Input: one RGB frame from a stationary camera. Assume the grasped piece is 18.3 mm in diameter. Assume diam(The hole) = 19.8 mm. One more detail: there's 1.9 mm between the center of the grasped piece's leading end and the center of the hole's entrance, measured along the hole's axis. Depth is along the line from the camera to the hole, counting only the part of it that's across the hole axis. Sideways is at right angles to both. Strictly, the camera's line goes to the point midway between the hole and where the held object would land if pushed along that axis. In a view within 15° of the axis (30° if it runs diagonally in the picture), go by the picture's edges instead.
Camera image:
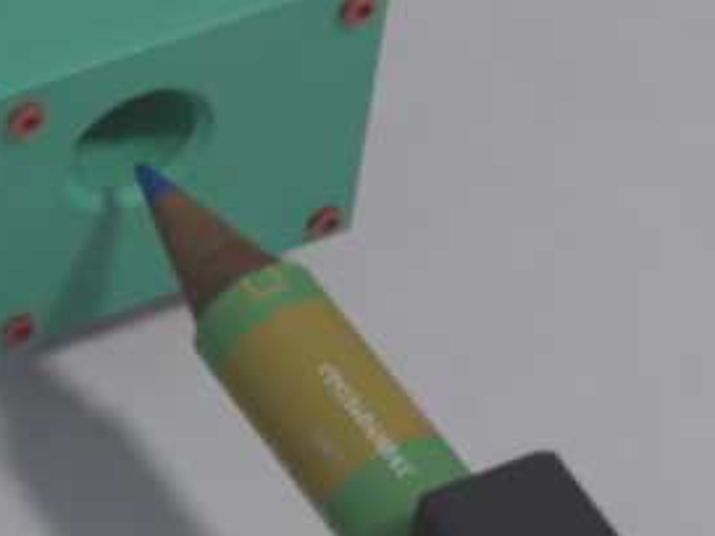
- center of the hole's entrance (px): x=138, y=150
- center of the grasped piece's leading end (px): x=139, y=166
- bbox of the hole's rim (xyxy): [74, 97, 202, 202]
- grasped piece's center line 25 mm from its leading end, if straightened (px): x=229, y=296
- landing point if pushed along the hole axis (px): x=132, y=157
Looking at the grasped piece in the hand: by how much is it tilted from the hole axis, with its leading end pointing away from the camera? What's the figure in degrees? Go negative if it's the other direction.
-4
